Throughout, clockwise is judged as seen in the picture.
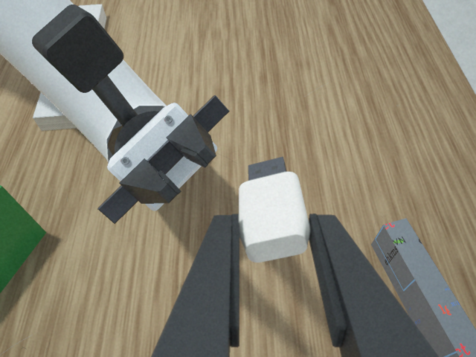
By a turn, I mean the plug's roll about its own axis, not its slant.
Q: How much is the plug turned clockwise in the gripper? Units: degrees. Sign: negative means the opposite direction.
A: -16

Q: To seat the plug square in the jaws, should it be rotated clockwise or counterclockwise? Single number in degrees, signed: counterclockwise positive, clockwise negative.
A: -16
